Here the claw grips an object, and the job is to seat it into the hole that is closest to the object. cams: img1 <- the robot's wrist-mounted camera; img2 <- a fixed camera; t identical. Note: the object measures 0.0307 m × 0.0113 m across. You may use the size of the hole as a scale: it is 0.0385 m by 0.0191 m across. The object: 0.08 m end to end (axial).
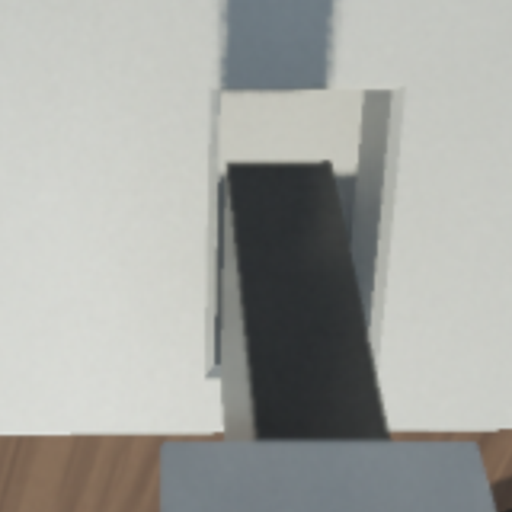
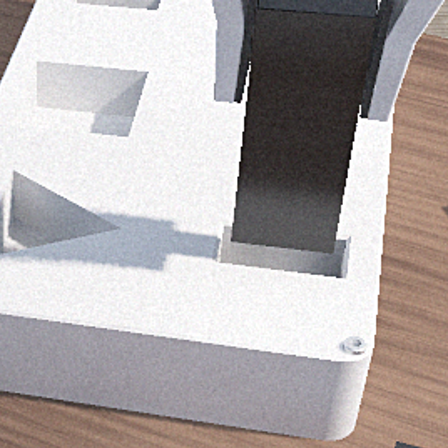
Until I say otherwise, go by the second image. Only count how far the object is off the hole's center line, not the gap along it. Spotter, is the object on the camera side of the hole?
Yes
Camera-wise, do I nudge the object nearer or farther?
farther
